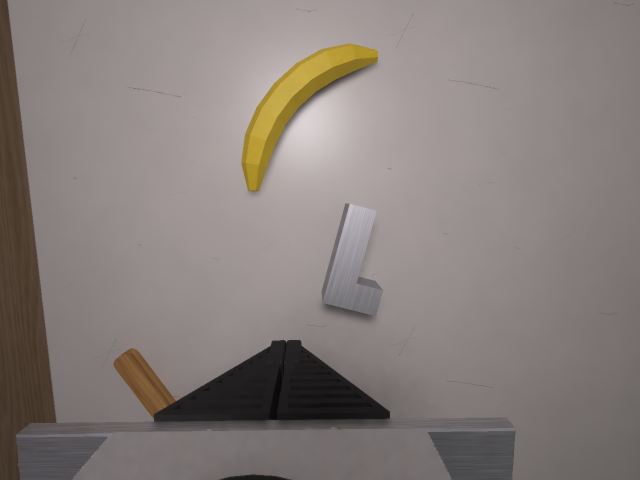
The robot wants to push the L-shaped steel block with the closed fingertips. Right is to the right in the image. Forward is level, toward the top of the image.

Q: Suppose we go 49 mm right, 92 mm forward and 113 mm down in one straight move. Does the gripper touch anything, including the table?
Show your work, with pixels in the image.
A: Path of the gripper's tip: (286, 359) to (360, 174)
Height above the table: 153 mm to 41 mm
Nothing is in the way.
Answer: No
